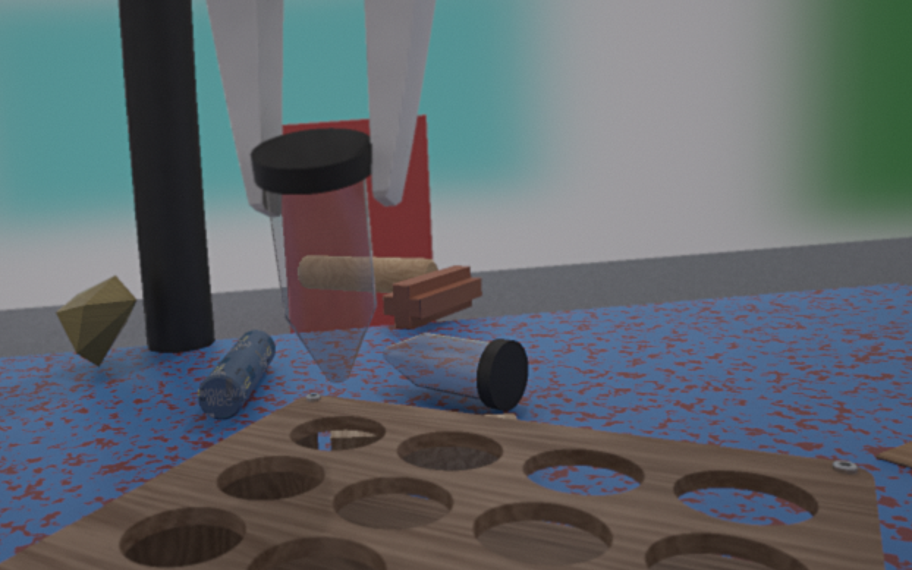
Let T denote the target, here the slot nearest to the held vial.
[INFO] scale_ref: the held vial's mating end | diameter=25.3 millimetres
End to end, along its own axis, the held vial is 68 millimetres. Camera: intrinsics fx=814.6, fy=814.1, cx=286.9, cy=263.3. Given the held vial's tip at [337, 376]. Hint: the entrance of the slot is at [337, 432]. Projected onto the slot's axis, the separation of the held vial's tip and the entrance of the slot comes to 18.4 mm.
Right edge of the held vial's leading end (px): [349, 375]
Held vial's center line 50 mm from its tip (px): [318, 214]
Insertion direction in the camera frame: [0.07, 0.99, 0.15]
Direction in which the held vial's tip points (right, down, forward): [0.12, 0.89, 0.44]
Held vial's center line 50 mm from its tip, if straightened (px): [326, 199]
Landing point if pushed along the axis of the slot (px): [341, 438]
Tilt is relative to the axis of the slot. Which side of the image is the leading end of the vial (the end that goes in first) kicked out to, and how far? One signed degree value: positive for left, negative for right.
-3°
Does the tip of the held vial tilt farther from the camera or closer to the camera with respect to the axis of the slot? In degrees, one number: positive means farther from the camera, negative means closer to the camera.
18
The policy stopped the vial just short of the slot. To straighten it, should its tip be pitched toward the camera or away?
Its tip should be pitched toward the camera.
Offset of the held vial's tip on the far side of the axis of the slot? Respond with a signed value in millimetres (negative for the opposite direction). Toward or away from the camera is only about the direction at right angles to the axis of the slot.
-5.3
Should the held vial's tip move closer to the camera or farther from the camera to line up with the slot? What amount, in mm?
Farther, 5.3 mm
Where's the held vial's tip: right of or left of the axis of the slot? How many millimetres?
Right, 1.1 mm
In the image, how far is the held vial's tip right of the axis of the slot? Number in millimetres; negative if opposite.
1.1
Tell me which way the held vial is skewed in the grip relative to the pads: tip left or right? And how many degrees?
Left, 6°
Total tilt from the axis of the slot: 18°
